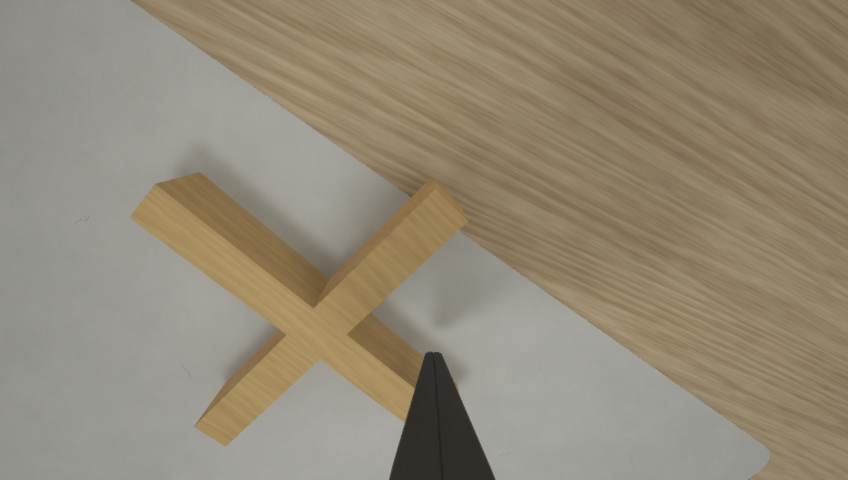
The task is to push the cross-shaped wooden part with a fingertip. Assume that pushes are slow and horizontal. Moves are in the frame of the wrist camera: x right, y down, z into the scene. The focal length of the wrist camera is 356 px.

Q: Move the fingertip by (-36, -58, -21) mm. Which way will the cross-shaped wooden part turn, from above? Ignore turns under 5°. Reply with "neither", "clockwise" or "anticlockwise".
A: anticlockwise
